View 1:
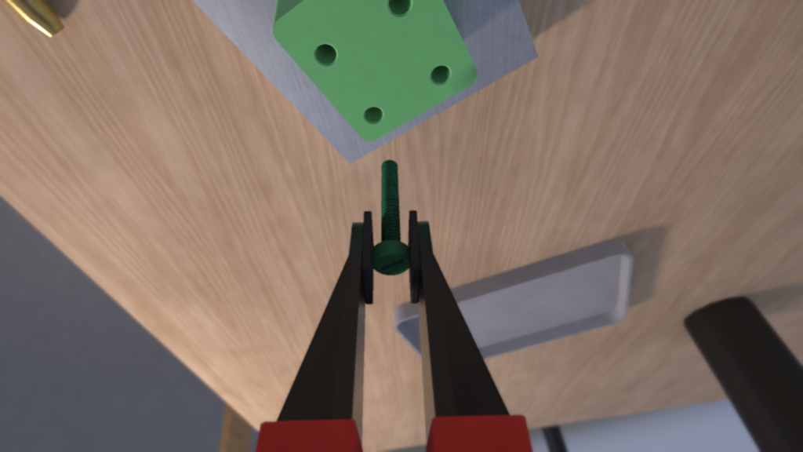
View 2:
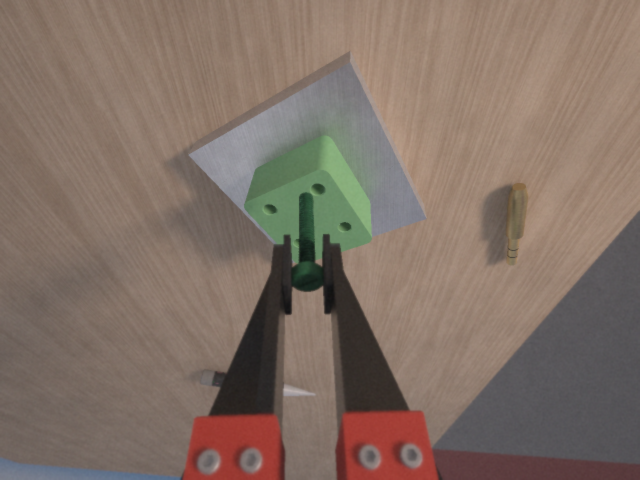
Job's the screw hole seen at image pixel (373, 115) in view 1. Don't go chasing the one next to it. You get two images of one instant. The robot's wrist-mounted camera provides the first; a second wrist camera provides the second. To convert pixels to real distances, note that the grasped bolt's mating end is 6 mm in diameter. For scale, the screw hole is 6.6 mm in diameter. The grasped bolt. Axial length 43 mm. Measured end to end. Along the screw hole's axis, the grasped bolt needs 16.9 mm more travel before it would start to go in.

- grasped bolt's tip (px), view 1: (389, 165)
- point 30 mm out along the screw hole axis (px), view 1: (382, 170)
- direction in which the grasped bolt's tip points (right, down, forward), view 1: [-0.03, -0.75, 0.66]
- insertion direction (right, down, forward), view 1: [-0.13, -0.75, 0.65]
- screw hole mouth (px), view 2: (317, 189)
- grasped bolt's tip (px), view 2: (306, 197)
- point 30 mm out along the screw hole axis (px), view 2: (312, 236)
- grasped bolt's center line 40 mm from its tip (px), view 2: (307, 275)
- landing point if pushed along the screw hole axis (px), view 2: (309, 172)
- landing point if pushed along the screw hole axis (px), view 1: (384, 136)
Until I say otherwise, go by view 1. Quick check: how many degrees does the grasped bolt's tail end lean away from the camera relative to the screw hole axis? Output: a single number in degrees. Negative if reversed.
-1
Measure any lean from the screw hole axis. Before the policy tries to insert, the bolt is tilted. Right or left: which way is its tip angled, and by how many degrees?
Right, 6 degrees
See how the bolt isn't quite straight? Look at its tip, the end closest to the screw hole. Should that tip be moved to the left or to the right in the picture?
Left
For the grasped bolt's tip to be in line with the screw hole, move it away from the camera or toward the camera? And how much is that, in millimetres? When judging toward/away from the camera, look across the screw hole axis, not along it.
toward, 9.9 mm
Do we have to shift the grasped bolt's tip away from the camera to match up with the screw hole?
no
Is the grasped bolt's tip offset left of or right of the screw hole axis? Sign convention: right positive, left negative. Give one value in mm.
+2.7
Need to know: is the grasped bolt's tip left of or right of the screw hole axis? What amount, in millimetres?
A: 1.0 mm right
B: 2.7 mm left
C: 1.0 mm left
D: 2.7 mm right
D
